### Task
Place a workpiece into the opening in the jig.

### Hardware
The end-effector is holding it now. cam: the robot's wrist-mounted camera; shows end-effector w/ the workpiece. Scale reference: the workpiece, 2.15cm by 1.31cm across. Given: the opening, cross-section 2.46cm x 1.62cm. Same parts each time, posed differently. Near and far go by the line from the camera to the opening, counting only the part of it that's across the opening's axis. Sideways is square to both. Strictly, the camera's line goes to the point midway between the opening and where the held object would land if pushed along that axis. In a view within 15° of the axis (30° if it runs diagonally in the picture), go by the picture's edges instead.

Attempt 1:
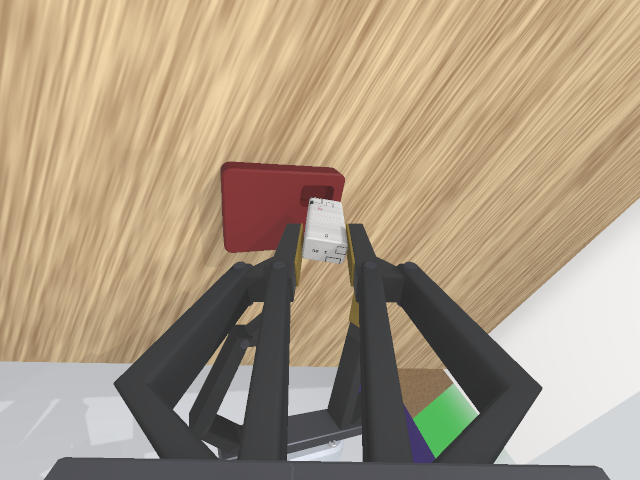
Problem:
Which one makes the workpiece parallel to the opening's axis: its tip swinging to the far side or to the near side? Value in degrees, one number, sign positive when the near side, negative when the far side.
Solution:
+16

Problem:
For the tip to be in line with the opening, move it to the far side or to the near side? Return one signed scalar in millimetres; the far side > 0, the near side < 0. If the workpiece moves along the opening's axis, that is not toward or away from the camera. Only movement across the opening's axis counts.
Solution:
-1.5

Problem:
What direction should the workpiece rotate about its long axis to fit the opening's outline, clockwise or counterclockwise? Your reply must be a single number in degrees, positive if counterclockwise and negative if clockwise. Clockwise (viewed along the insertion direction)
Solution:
+1

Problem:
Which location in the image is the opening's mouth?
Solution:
(317, 196)

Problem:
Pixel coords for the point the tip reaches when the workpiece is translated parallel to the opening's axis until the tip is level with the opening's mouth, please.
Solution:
(317, 198)

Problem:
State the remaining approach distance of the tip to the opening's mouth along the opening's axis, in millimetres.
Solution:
14.6 mm

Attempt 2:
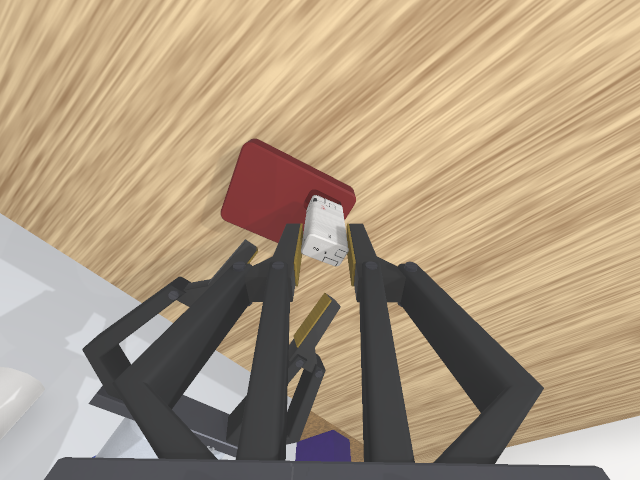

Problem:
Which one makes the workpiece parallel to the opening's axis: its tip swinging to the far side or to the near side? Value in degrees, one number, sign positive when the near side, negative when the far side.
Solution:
0

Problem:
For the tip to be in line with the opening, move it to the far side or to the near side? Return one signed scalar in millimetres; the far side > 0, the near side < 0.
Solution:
+1.5

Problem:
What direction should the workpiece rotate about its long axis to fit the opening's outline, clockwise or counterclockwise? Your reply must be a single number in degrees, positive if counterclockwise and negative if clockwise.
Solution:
-3

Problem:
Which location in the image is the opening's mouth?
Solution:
(322, 205)

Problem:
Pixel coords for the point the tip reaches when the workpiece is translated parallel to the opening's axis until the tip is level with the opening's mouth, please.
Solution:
(324, 203)

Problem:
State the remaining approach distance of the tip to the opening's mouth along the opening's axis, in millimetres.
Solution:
8.7 mm

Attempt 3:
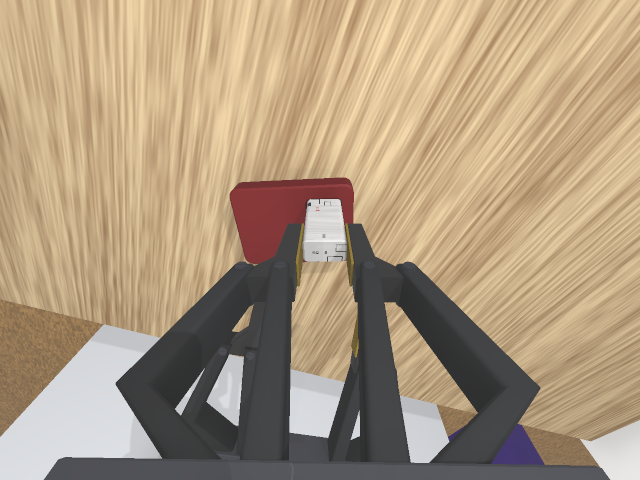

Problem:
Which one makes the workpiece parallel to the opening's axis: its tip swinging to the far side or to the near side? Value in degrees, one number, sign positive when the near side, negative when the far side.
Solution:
0

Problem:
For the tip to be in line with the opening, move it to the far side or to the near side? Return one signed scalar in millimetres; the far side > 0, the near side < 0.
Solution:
+2.2

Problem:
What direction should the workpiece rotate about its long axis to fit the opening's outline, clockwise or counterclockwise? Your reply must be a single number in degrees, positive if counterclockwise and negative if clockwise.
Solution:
+2

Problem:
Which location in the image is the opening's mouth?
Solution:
(323, 209)

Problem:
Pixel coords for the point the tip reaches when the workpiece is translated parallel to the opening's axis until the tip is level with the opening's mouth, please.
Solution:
(324, 206)

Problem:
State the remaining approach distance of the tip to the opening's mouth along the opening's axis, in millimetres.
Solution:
2.0 mm

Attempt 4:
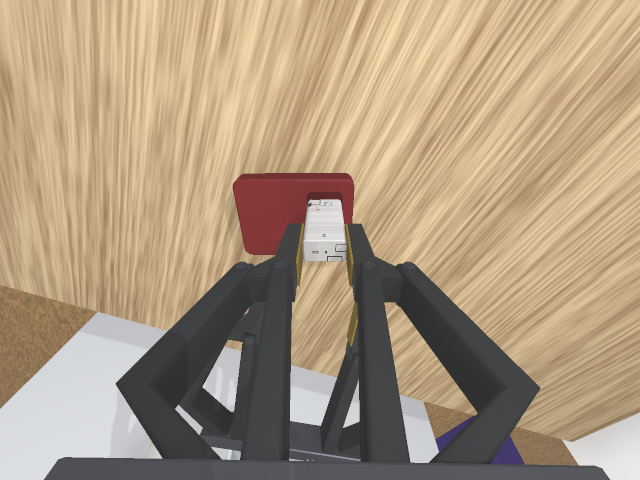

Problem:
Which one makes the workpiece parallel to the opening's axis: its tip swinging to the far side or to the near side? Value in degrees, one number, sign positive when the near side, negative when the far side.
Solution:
0

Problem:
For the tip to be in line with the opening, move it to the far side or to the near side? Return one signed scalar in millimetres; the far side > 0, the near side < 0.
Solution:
0.0

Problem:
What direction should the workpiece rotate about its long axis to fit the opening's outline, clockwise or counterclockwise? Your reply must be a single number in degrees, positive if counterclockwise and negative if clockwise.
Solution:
0

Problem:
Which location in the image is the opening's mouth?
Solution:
(324, 203)

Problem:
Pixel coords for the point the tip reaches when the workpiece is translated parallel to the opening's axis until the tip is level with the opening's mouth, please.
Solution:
(324, 203)

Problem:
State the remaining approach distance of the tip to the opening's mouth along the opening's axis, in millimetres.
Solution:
8.4 mm

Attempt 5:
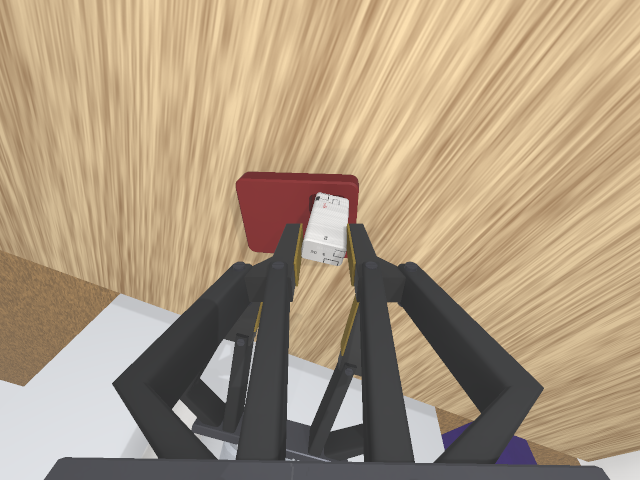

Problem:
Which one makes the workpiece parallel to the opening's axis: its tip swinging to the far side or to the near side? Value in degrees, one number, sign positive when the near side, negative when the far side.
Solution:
-2

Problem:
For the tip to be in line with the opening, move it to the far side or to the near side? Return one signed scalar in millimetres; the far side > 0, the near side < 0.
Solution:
+2.9

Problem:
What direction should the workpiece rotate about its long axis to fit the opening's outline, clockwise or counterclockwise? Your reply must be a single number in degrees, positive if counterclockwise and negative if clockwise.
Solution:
+12

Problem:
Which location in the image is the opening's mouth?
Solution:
(327, 205)

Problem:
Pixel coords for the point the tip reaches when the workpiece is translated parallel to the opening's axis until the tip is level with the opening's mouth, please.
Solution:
(331, 202)

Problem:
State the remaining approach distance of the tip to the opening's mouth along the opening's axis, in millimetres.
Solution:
1.7 mm

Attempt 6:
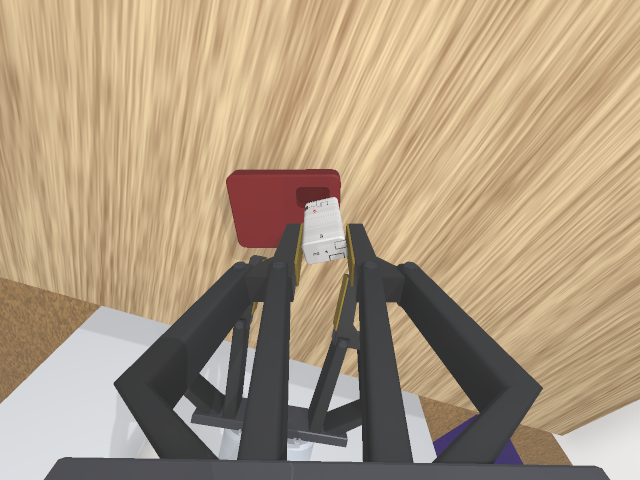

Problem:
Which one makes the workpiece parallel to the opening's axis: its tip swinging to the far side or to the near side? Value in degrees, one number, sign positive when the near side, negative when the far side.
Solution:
0

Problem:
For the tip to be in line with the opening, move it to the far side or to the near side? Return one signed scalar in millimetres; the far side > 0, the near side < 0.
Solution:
+0.6

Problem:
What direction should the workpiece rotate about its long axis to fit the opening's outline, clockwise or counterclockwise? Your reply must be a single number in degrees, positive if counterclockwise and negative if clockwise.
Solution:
-12

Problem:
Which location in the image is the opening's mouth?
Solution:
(313, 197)

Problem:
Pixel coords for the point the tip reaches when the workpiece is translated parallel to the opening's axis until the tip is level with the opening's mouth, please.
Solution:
(322, 197)

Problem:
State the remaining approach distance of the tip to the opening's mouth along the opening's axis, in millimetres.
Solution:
19.8 mm

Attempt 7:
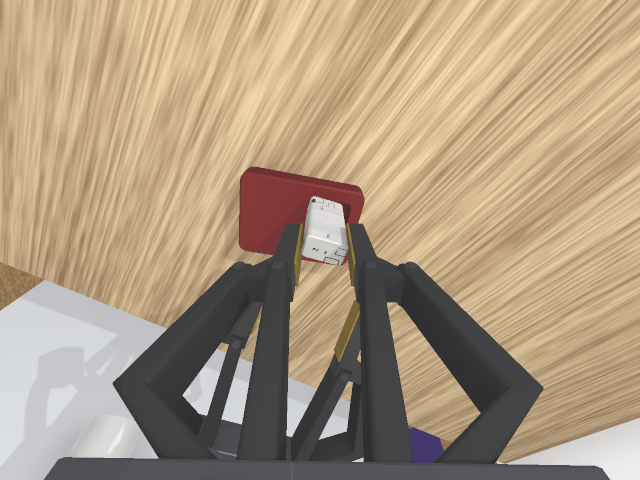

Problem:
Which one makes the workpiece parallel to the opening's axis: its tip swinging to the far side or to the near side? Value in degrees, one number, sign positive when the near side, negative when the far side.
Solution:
0

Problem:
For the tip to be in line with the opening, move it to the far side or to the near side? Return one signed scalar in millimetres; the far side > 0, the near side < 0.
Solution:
+4.2

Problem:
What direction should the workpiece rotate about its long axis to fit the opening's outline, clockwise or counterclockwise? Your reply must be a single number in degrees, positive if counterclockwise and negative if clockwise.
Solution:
+7

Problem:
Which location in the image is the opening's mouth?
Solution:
(331, 212)

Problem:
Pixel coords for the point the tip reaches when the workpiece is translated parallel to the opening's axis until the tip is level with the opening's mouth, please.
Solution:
(324, 206)

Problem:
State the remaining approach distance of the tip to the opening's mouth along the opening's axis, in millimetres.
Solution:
2.5 mm

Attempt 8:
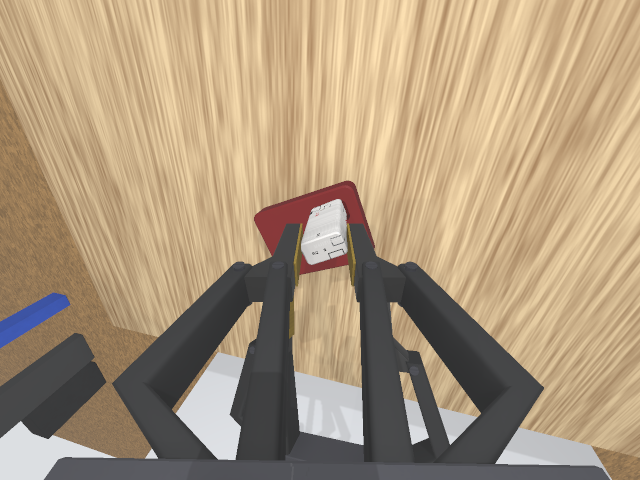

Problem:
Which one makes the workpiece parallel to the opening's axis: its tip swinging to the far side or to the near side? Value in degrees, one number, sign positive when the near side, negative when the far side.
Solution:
+3

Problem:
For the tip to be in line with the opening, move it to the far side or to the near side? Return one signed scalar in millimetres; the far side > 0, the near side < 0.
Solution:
+5.3

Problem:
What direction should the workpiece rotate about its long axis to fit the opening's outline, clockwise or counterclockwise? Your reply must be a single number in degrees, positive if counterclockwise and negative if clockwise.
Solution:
-2

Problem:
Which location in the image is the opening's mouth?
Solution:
(331, 213)

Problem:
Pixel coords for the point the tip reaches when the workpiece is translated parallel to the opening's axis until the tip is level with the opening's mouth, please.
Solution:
(331, 206)

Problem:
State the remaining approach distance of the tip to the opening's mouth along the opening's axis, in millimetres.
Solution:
11.8 mm
